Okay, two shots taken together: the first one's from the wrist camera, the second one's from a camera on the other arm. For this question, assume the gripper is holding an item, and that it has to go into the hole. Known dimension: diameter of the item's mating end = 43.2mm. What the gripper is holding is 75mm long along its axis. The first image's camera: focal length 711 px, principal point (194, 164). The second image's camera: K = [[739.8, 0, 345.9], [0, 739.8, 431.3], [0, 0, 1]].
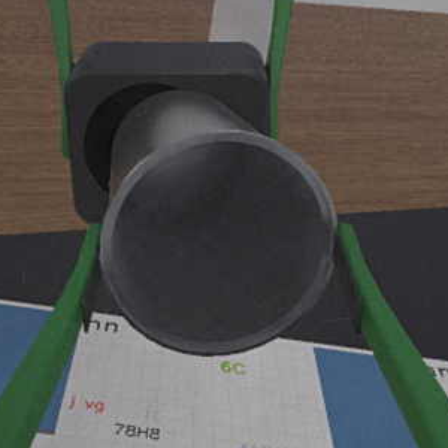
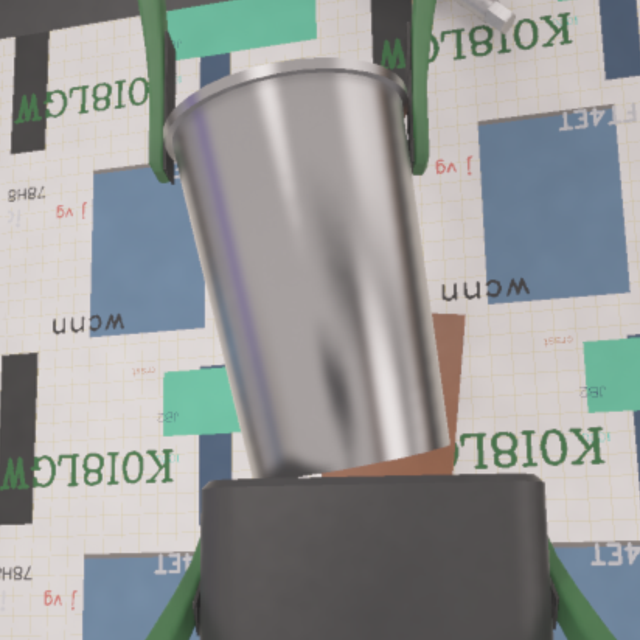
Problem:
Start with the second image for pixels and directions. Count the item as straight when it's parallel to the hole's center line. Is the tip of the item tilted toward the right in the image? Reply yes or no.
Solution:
yes

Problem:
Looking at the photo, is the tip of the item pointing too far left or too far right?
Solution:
It's pointing too far right.

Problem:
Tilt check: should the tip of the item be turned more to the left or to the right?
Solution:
left

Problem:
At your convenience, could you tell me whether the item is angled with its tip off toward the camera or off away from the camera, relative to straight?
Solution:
Away

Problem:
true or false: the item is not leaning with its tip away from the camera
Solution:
false

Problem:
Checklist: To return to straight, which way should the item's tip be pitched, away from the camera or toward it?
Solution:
The tip should be pitched 8.9° toward the camera.

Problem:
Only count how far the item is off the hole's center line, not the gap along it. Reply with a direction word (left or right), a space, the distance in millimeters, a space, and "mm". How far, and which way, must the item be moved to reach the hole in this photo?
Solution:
right 9 mm

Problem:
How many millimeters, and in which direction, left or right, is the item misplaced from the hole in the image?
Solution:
9 mm, left
